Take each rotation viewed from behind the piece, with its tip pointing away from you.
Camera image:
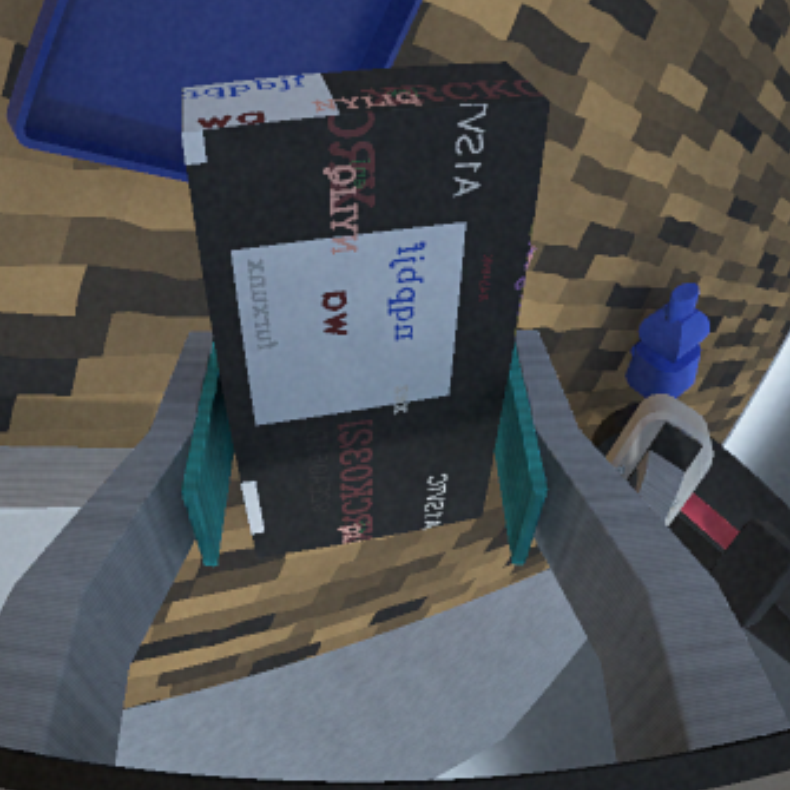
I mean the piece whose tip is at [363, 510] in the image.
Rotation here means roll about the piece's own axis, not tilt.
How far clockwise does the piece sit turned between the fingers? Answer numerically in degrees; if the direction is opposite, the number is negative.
-12
